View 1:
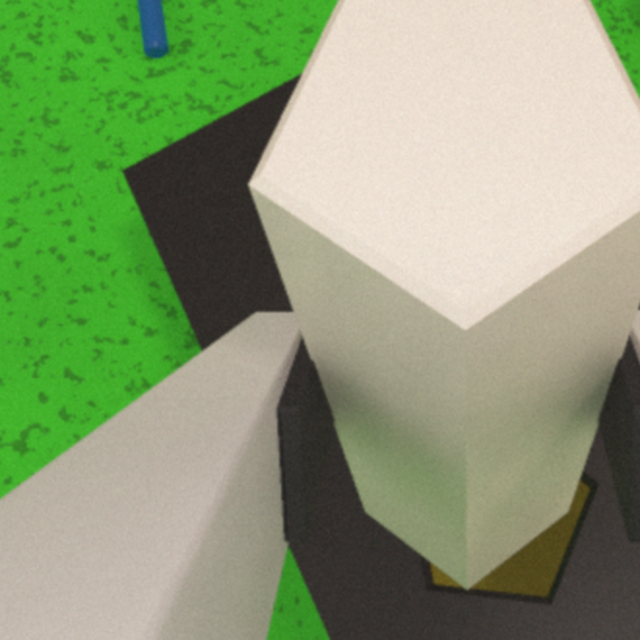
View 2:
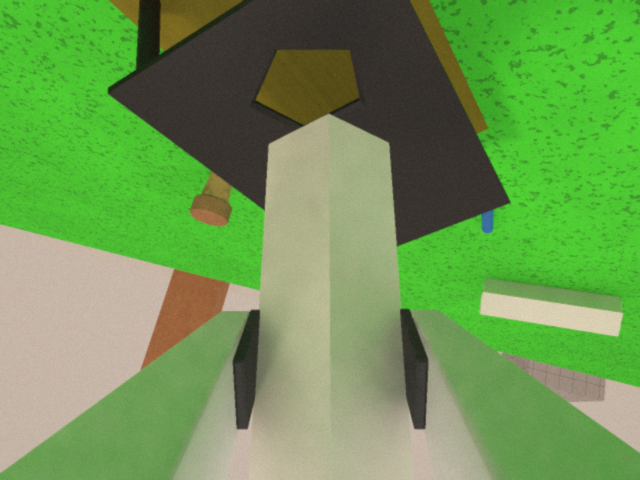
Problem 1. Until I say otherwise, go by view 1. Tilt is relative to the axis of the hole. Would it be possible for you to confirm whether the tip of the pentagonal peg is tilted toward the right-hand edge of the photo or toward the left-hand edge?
It is tilted toward the left-hand edge.

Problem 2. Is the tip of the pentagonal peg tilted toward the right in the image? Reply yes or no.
no

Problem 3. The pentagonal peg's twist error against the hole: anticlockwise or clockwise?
The twist error is clockwise.

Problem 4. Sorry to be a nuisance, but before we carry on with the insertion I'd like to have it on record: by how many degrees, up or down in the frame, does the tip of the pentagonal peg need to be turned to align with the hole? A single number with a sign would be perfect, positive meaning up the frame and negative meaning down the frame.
+2°

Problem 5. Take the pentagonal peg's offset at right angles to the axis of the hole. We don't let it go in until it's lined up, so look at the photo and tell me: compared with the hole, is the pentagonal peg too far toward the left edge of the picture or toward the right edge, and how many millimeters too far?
Toward the left edge, 2 mm

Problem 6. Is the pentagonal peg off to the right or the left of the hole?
It's off to the left.
